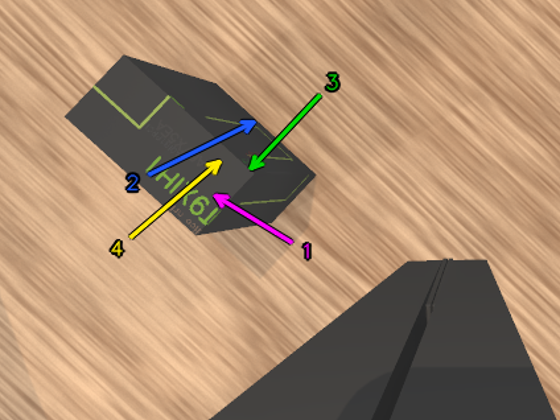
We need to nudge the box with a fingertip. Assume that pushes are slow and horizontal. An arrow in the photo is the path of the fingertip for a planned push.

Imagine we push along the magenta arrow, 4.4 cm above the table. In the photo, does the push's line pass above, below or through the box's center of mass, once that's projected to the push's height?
Below it

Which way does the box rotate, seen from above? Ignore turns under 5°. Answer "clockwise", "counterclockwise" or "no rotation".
clockwise
